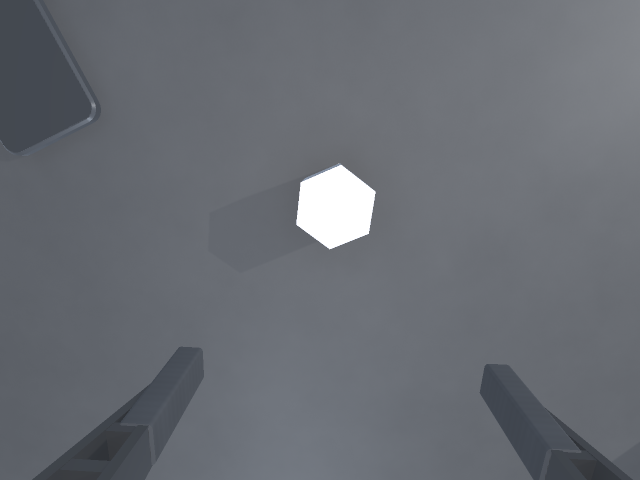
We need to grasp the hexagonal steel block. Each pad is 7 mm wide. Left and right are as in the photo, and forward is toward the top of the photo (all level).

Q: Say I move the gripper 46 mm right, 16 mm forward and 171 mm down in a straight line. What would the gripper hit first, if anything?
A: The hexagonal steel block
